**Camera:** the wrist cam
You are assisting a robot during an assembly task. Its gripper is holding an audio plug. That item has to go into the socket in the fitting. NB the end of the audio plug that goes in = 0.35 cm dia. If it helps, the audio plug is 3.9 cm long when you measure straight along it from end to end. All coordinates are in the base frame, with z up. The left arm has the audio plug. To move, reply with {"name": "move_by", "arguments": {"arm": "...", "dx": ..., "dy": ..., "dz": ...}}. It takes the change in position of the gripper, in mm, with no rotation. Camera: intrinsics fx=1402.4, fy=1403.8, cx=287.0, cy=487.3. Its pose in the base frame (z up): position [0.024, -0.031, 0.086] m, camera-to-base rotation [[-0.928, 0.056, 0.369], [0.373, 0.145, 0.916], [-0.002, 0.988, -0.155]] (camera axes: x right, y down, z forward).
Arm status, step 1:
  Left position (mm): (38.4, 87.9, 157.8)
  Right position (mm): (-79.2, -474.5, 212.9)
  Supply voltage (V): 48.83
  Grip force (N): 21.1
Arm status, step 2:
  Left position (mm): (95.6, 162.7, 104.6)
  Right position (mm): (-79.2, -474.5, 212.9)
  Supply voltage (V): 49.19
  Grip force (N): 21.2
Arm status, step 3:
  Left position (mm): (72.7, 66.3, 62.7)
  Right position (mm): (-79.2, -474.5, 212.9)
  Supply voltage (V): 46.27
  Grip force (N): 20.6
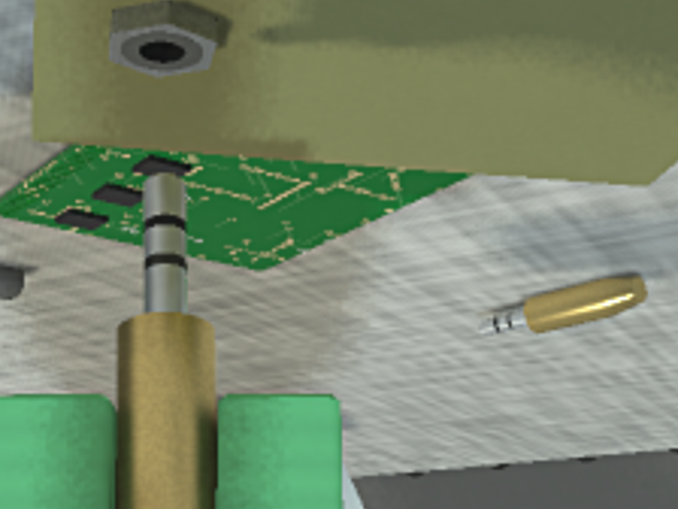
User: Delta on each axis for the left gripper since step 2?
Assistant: (-22.9, -96.4, -41.9)
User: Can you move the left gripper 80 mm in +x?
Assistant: {"name": "move_by", "arguments": {"arm": "left", "dx": 80.0, "dy": 0.0, "dz": 0.0}}
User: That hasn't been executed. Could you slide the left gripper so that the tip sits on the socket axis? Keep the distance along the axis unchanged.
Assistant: {"name": "move_by", "arguments": {"arm": "left", "dx": 0.0, "dy": -0.8, "dz": 0.0}}
